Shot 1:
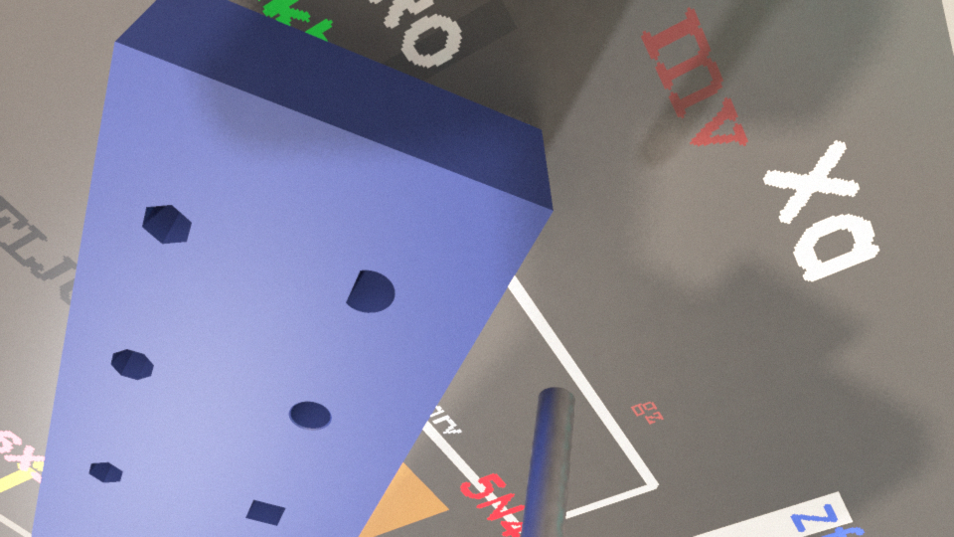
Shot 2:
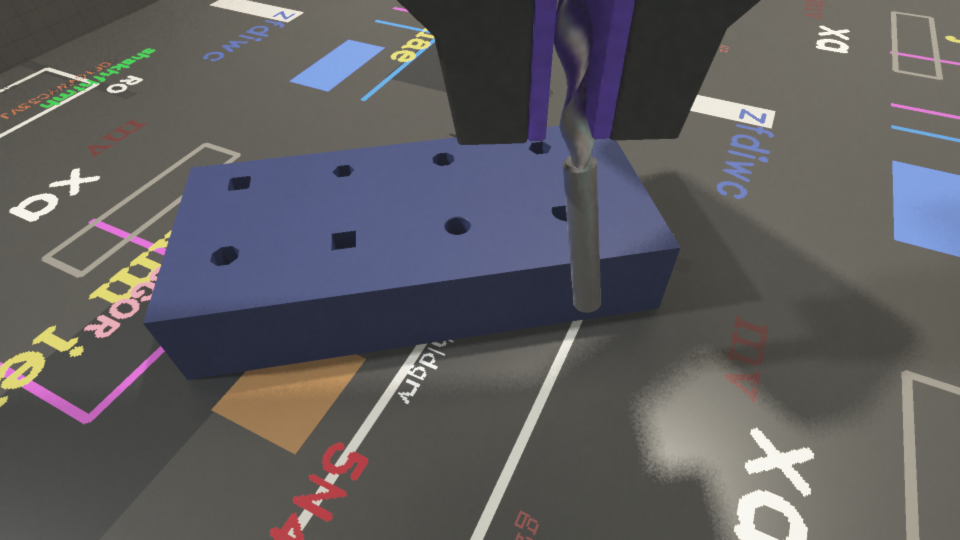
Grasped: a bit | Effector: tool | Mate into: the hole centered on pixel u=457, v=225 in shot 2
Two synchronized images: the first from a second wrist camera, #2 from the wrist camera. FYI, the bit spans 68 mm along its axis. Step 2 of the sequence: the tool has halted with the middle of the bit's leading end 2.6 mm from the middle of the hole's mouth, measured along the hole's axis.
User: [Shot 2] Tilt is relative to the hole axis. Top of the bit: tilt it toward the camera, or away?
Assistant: Toward
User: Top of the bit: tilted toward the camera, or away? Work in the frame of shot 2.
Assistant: Away
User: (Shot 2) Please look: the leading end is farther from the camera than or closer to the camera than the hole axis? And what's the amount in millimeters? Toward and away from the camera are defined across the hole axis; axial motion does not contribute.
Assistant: 23 mm closer
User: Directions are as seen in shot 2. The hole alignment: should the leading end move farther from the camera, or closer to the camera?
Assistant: Farther
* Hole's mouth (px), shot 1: [310, 416]
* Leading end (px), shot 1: [556, 396]
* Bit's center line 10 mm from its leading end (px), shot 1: [550, 459]
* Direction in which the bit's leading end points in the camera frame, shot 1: [0.16, -0.65, 0.74]
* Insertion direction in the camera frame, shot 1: [0.00, -0.60, 0.80]
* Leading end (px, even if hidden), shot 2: [587, 304]
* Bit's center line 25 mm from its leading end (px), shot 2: [581, 191]
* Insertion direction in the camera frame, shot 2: [0.02, 0.68, 0.74]
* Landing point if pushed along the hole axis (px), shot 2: [585, 313]
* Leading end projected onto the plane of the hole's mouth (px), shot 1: [555, 382]
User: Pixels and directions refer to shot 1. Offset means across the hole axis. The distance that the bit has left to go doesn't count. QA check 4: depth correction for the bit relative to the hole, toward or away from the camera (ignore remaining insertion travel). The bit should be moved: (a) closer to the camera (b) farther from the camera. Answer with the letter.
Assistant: b
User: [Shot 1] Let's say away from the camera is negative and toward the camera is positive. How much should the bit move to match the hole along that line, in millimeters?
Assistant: -9 mm
